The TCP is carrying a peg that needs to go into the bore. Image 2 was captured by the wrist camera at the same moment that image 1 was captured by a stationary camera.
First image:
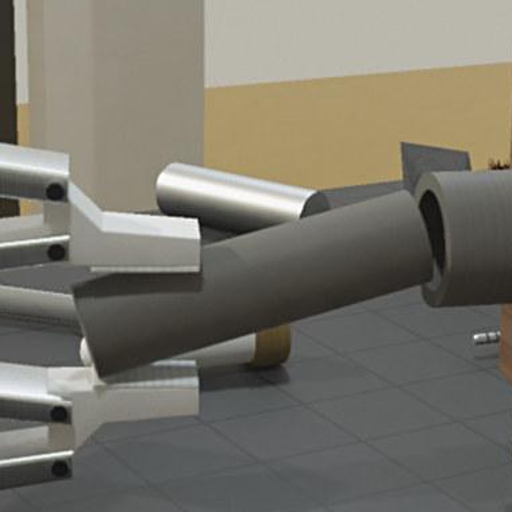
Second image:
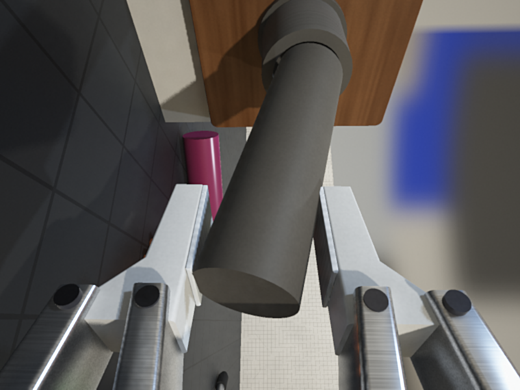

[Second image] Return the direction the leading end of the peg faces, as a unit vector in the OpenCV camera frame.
[0.25, -0.76, 0.59]
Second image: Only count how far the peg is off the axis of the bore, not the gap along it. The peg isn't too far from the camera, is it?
No, it isn't.
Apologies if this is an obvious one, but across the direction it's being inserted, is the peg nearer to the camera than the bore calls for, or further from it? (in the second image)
nearer
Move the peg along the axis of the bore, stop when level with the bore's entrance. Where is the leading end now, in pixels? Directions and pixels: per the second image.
[308, 70]
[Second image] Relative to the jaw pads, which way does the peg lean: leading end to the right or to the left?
right
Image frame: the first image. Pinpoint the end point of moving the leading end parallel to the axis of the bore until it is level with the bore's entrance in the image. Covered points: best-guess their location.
[428, 235]
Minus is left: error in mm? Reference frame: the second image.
1 mm
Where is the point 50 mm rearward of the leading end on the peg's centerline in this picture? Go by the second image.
[281, 168]
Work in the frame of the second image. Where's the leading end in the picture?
[309, 75]
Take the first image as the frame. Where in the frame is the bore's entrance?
[430, 240]
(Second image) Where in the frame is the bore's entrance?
[306, 74]
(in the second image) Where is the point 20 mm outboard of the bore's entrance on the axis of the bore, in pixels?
[310, 105]
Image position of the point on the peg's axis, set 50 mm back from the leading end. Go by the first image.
[234, 288]
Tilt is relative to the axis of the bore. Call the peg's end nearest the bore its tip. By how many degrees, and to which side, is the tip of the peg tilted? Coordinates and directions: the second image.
13.5° to the right
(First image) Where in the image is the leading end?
[417, 236]
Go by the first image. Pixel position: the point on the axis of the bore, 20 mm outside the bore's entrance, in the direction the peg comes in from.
[356, 243]
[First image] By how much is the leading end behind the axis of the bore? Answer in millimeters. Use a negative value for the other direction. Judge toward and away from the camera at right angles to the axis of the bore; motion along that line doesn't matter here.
1
